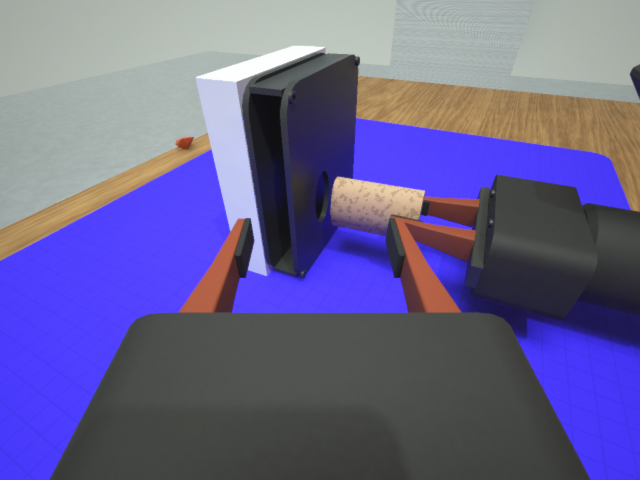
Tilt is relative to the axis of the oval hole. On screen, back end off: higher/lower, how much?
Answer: Higher, 1.6°
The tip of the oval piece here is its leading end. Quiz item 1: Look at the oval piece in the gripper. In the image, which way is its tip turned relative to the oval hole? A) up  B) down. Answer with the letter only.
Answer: B
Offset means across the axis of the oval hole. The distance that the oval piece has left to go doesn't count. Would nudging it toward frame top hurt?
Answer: No
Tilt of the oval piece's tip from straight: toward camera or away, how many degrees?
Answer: Toward, 2.2°
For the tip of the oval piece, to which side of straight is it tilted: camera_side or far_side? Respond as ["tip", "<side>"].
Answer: ["tip", "camera_side"]
